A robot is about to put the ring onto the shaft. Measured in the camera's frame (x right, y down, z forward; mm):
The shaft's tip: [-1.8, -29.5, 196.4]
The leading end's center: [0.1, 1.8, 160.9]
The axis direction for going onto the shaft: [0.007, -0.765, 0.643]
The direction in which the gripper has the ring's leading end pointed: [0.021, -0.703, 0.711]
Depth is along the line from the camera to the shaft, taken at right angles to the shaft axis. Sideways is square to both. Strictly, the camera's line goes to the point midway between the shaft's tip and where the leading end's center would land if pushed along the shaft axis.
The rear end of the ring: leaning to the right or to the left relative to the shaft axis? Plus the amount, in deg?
left, 1 deg
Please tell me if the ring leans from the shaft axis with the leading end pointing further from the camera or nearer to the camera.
further
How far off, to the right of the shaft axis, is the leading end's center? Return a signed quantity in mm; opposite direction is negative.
+2.2
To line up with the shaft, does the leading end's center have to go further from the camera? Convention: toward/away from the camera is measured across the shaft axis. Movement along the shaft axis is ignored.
yes
